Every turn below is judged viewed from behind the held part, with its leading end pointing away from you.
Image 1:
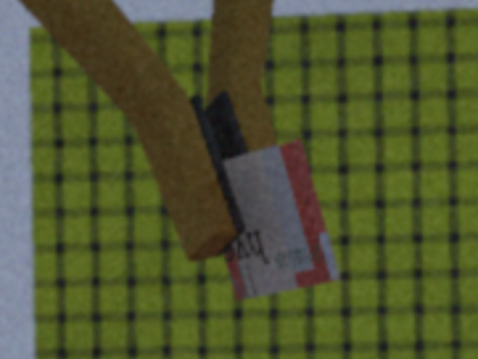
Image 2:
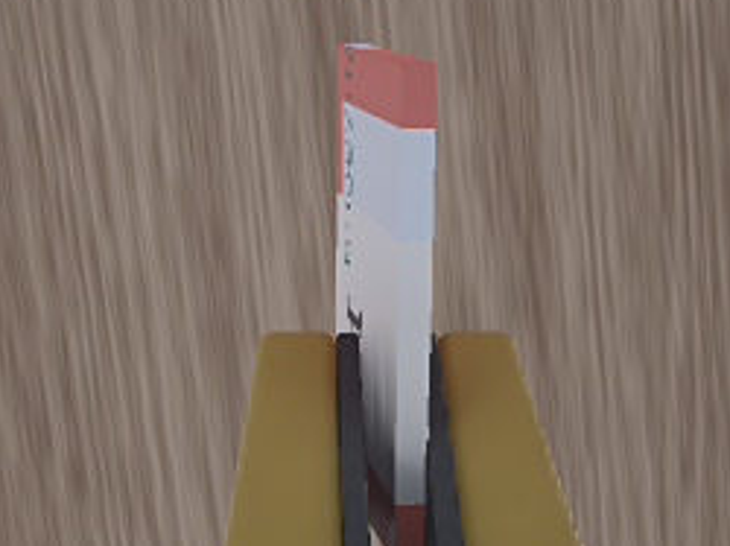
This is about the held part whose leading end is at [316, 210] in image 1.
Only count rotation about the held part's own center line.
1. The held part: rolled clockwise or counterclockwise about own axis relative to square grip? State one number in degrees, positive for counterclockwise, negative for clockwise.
-8

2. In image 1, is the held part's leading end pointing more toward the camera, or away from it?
Toward

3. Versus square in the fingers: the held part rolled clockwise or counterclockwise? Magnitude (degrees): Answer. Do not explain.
8 degrees clockwise
